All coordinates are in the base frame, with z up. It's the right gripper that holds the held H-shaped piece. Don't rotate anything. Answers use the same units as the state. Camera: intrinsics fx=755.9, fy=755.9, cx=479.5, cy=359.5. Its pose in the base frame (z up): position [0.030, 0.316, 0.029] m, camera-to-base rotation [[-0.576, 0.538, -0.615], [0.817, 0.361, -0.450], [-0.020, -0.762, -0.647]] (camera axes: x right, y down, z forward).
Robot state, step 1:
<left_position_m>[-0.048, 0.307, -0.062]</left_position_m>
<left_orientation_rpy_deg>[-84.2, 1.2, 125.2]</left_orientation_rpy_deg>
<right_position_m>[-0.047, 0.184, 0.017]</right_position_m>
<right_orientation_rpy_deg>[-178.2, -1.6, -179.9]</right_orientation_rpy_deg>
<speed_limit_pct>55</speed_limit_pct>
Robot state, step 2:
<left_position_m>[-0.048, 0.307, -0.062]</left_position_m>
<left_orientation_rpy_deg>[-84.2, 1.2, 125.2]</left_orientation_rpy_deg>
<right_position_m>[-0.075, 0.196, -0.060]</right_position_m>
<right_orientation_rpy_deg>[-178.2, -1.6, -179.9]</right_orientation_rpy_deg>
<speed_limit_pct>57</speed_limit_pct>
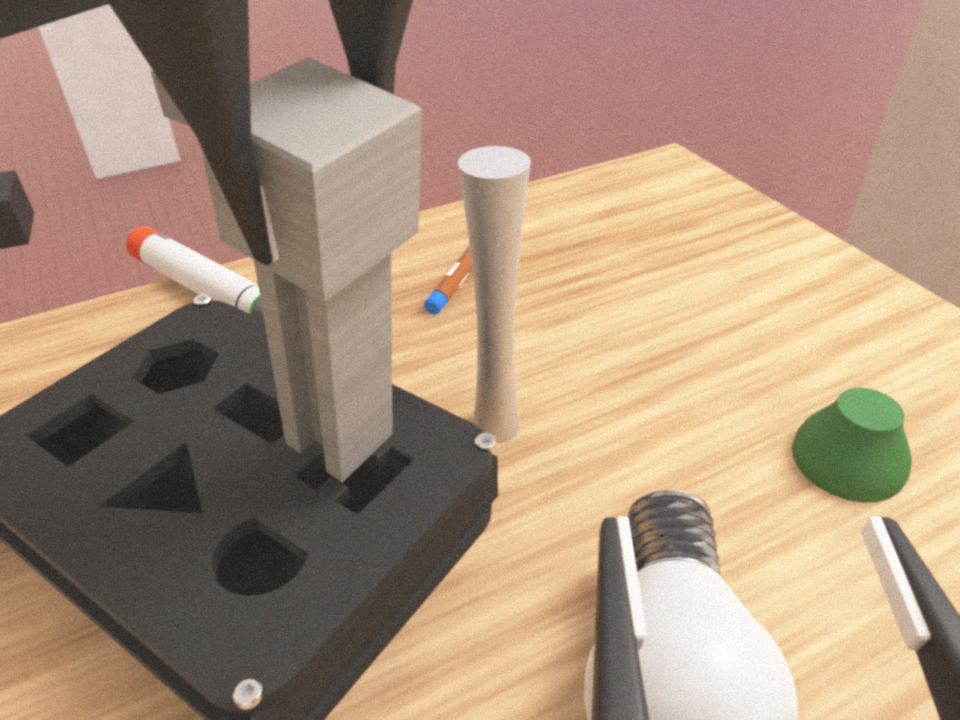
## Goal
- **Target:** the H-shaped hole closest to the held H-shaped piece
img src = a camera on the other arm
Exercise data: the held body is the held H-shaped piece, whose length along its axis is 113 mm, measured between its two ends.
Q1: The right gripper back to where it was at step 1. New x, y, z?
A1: [-0.047, 0.184, 0.017]
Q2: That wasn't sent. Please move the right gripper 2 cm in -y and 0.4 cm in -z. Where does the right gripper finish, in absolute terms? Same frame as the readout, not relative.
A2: [-0.075, 0.176, -0.064]
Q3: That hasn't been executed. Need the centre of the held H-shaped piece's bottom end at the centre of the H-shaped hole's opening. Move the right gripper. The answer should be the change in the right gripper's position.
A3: [0.000, 0.005, -0.010]
